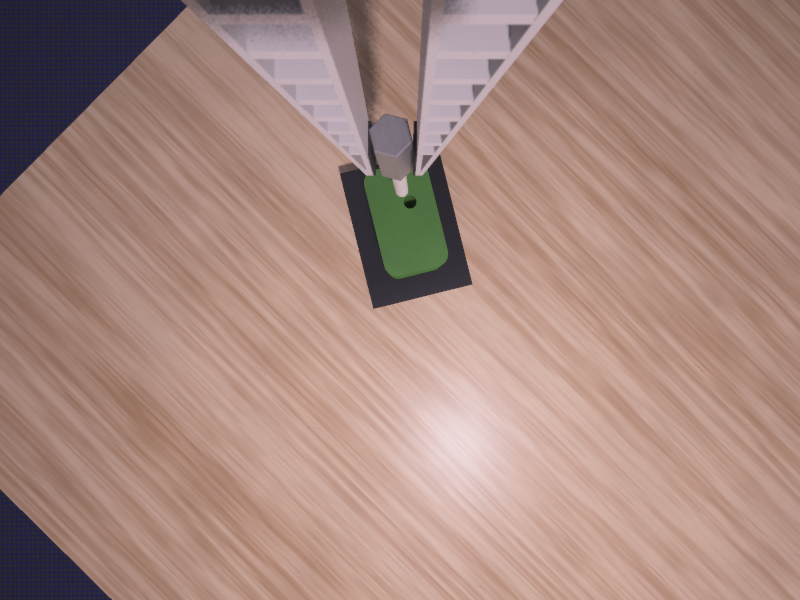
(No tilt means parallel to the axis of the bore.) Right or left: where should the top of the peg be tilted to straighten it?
right
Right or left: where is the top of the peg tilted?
left
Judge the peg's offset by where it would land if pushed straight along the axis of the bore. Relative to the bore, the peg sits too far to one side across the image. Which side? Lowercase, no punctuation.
left
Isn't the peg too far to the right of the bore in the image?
No
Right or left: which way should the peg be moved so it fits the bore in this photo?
right
